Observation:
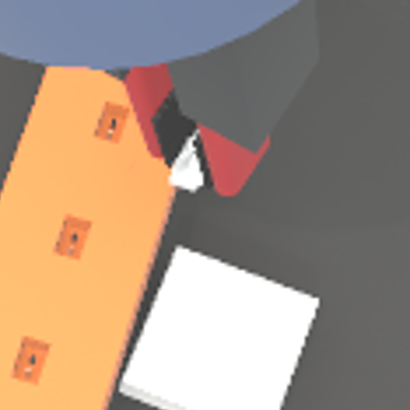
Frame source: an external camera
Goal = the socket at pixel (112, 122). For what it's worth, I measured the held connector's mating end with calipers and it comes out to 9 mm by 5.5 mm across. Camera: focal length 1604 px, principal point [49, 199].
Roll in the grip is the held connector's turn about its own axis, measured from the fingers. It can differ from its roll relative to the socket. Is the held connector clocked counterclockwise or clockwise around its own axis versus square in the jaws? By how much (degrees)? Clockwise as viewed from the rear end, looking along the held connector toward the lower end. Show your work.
Across its lower end, its midline runs from [173, 163] to [197, 172]
Square in the fingers, that would run from [175, 159] to [195, 176]
So it's rolled about 22° counterclockwise
Answer: Counterclockwise, 22°
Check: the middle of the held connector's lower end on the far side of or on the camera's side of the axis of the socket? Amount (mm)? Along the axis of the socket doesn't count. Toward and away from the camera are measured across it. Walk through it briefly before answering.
Lower end at [185, 167], socket at [112, 122]
Gap along the axis ≈ 2.9 mm
Pushed straight in, it lands at [184, 173]
Its miss has a component of 39.4 px towards the camera
Scale that way ≈ 4.11 px/mm
Offset = 39.4 / 4.11 = 9.6 mm
Answer: Camera's side, 9.6 mm
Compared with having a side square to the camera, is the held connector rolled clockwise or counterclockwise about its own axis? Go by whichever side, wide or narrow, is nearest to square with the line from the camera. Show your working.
Across its lower end, its midline runs from [173, 163] to [197, 172]
Square to the camera, that would run from [177, 157] to [193, 178]
So it's rolled about 34° counterclockwise
Answer: Counterclockwise
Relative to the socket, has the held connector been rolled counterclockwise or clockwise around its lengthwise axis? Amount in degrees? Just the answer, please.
Counterclockwise, 4°
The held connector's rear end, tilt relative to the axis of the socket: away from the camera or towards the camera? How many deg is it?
Hard to tell from this view: probably between 24° towards and 7° away. A closer look or another angle would help.
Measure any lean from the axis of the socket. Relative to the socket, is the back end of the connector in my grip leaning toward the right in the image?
Yes
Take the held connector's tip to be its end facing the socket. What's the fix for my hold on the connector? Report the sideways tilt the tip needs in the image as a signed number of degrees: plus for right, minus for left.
16°
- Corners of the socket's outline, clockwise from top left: [105, 100], [130, 108], [118, 144], [93, 136]
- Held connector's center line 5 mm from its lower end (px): [193, 161]
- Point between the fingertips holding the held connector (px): [209, 146]
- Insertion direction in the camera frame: [-0.02, 0.42, 0.91]
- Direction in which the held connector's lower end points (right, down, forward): [-0.27, 0.26, 0.93]
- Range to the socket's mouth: 35.1 cm
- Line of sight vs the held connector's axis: 26°
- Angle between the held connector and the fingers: 27°
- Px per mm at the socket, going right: 4.6
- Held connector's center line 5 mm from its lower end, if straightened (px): [187, 157]
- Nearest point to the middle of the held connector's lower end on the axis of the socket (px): [112, 116]
